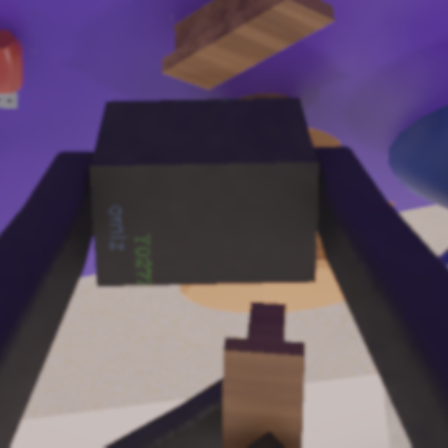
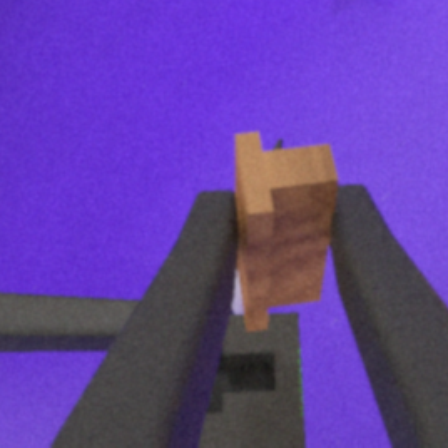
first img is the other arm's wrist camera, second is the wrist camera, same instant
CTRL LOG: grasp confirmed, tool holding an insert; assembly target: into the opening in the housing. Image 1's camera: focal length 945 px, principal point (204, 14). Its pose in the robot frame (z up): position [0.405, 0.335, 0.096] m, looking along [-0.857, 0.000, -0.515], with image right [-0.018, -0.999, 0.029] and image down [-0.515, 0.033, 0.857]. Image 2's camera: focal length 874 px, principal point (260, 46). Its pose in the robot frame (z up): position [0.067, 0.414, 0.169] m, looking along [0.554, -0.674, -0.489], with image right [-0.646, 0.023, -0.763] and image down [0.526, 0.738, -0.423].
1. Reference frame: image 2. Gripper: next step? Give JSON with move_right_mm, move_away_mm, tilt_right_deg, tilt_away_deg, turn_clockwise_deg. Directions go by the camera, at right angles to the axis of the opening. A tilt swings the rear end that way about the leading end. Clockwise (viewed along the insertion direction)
{"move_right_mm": -11.7, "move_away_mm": -6.6, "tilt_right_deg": -3, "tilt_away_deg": 1, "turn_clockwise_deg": 7}
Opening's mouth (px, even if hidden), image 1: (231, 241)
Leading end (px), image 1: (266, 327)
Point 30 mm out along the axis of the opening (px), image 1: (232, 374)
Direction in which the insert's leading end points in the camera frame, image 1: [-0.01, -0.94, -0.34]
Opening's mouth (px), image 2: (236, 372)
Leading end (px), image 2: (279, 289)
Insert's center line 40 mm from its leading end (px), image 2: (286, 192)
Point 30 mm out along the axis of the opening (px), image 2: (227, 318)
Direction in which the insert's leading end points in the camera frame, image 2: [-0.02, 0.66, 0.75]
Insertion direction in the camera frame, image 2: [0.04, 0.66, 0.75]
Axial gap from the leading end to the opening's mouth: 27 mm
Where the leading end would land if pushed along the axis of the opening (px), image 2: (282, 339)
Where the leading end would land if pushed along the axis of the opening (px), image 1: (266, 213)
